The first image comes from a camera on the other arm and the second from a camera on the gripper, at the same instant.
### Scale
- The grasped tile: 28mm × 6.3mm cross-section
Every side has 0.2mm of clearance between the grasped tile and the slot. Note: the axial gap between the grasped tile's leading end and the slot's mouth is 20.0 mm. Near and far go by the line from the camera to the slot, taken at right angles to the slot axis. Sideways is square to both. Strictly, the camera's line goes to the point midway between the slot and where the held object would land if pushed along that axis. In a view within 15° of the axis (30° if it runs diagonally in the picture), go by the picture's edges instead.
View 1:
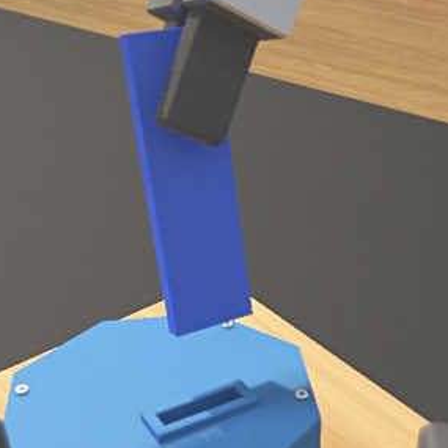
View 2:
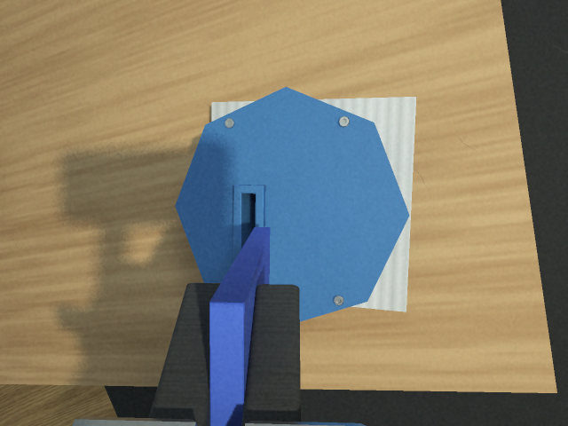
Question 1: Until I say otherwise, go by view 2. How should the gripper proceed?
Tilt the grasped tile's back end 7 degrees up in the image and 12 degrees away from the camera, pivoting on its leading end. Shift the grasped tile 16.9 mm up in the image and 6.2 mm away from the camera. Then slide it straight in.
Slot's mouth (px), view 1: (200, 404)
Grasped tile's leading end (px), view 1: (211, 323)
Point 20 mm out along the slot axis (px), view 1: (197, 353)
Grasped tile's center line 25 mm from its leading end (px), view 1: (200, 251)
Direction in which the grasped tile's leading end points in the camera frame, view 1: [0.12, 0.95, 0.28]
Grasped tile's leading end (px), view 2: (262, 261)
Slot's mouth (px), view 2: (247, 224)
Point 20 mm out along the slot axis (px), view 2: (231, 230)
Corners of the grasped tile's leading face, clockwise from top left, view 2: (254, 227), (270, 227), (269, 294), (254, 294)
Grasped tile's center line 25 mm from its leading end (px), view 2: (257, 277)
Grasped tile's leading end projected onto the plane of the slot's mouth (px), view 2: (275, 252)
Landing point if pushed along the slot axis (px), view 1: (214, 372)
